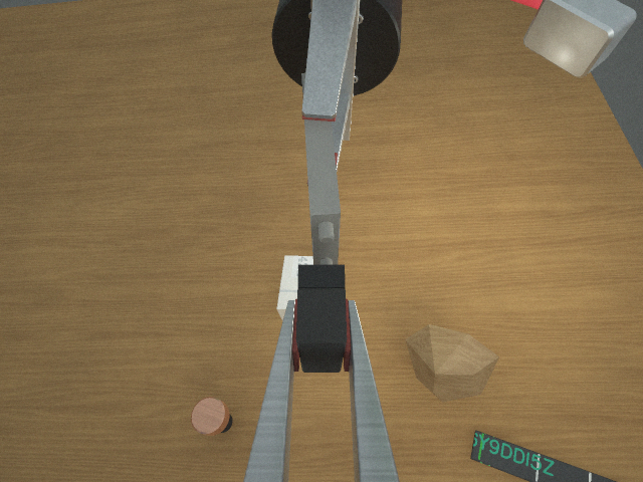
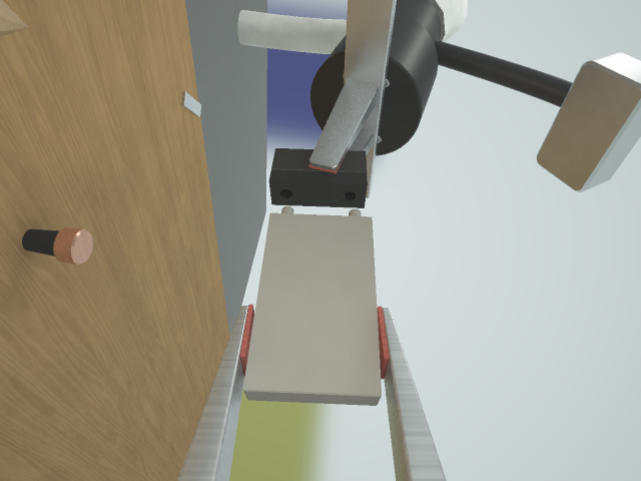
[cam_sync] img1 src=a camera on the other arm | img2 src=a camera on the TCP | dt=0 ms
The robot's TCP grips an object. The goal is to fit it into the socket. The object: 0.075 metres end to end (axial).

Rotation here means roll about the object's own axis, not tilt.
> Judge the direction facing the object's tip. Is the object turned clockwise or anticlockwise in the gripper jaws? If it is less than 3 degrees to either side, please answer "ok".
ok
